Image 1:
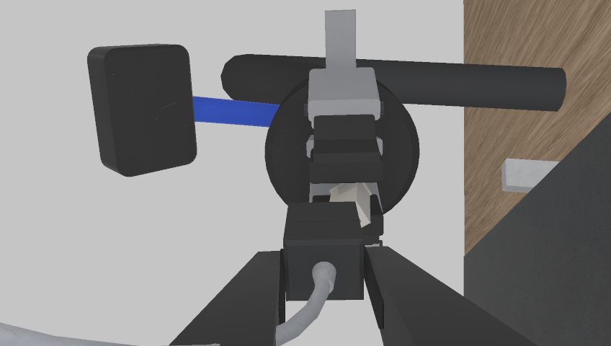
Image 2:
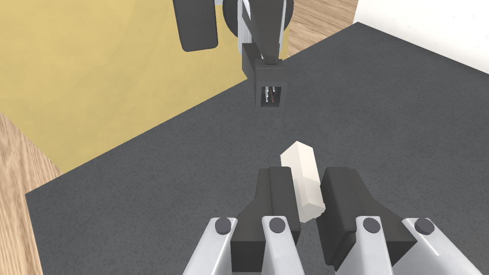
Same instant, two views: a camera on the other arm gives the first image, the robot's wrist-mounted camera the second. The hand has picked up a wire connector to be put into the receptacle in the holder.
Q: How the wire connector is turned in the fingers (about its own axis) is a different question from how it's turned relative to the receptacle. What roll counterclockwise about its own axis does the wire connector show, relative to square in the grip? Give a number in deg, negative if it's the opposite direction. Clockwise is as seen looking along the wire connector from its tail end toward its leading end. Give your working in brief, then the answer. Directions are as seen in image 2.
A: Across its leading end, its midline runs from [288, 157] to [304, 143]
Square in the fingers, that would run from [294, 158] to [298, 142]
So it's rolled about 31° clockwise
Final answer: -31
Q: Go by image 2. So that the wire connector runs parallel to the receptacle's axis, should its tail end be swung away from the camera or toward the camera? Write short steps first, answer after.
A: If it were straight, the wire connector would be seen about 46° from end-on
It's seen about 51° from end-on
Its tail end leans 51 - 46 = 5° away from the camera, so its leading end points toward the camera
Final answer: Toward
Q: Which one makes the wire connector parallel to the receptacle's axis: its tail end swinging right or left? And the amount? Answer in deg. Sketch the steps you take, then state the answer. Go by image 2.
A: Leading end at [296, 151]
20 mm back along its center line: [302, 192]
If it were straight, that would be at [303, 189]
The difference has a component of 1.4 px left
At about 2.71 px/mm, that's 1.4 / 2.71 = 0.5 mm
Its tail end leans asin(0.5 / 20) = 1° that way, so its leading end points right
Final answer: 1 deg right
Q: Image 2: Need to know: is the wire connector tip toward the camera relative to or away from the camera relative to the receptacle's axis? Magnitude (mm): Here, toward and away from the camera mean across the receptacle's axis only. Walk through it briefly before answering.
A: Image 2: leading end at [296, 151], receptacle at [270, 97]
Image 1: leading end at [348, 220], receptacle at [322, 228]
Let g be the gap along the axis, d the offset away from image 2's camera, and s the offset to the right in image 2
s ≈ 7.1 mm
In image 2 it looks 24.1 mm out along the axis: 0.56 g + 0.82 d - 0.04 s = 24.1
In image 1 it looks 8.2 mm across the axis (right is positive): 0.97 d - 0.24 s = 8.2
Solving: g = 28.6 mm, d = 10.2 mm
Final answer: 10.2 mm away
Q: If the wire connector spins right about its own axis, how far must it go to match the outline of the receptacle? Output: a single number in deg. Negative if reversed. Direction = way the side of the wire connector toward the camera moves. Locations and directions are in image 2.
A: -31
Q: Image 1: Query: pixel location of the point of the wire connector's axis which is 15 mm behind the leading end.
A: [349, 204]
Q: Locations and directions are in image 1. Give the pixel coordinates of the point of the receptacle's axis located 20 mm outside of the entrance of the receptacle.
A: [321, 202]
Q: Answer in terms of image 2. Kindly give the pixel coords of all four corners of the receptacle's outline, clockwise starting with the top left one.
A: [261, 86], [281, 86], [279, 107], [260, 107]
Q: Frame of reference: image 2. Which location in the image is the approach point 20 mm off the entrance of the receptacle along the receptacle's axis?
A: [274, 123]
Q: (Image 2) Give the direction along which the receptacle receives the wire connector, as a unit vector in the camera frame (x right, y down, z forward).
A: [0.00, -0.68, 0.74]
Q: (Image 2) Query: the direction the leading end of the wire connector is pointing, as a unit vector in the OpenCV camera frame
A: [0.00, -0.74, 0.67]
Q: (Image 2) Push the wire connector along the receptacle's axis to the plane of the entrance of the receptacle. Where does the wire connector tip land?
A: [287, 111]
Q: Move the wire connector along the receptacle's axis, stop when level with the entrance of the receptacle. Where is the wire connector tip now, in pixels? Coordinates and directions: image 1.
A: [355, 260]
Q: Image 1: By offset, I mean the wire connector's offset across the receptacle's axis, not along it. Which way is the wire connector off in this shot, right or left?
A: It's off to the right.
